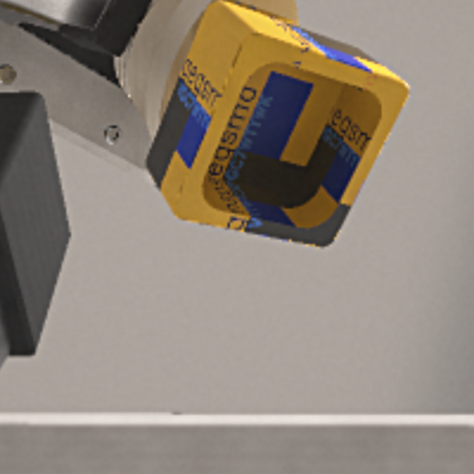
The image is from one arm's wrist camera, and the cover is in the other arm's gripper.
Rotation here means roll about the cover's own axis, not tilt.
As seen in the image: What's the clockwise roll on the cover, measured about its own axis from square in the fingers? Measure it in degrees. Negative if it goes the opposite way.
-15

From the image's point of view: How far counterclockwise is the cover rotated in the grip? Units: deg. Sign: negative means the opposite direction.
15

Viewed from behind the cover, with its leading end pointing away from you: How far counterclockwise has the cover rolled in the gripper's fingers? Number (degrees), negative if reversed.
-15

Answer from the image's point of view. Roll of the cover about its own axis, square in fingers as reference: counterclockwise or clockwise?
Counterclockwise
